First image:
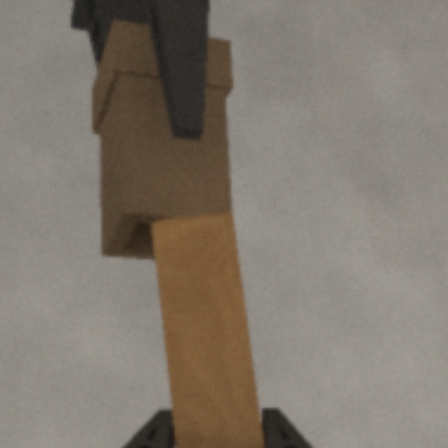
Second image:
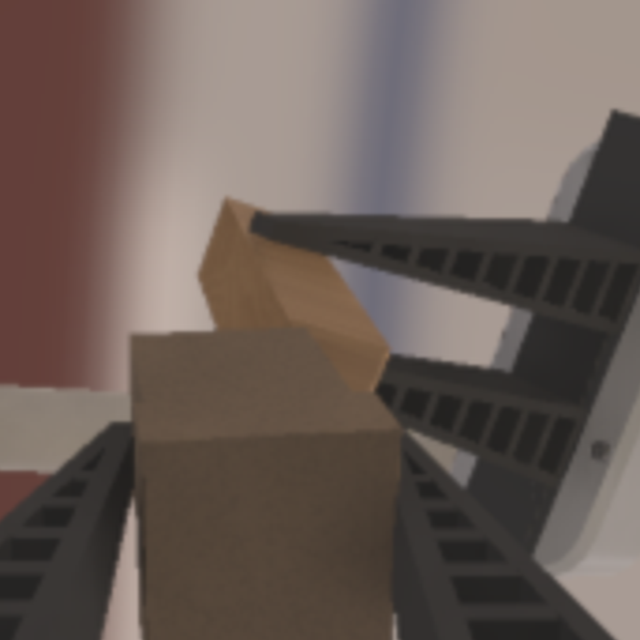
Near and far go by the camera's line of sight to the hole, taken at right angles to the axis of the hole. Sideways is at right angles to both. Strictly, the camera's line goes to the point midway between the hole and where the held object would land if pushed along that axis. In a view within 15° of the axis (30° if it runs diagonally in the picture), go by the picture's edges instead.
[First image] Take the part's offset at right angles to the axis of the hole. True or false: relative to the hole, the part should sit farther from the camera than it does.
True
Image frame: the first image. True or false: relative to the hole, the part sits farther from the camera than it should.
False
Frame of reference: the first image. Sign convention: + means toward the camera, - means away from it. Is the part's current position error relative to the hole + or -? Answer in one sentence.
The error is +.
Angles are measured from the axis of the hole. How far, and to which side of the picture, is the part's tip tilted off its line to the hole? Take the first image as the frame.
4° to the left
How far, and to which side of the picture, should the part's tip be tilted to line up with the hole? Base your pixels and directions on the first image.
4° to the right
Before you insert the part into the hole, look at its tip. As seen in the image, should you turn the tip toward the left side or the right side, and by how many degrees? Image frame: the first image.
The right side, 4 degrees
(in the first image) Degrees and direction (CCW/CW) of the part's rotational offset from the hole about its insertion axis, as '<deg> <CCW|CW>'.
19 CCW
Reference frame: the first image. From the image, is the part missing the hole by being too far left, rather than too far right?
No
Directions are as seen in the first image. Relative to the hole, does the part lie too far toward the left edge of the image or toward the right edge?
It lies too far toward the right edge.
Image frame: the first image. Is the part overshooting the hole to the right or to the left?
right
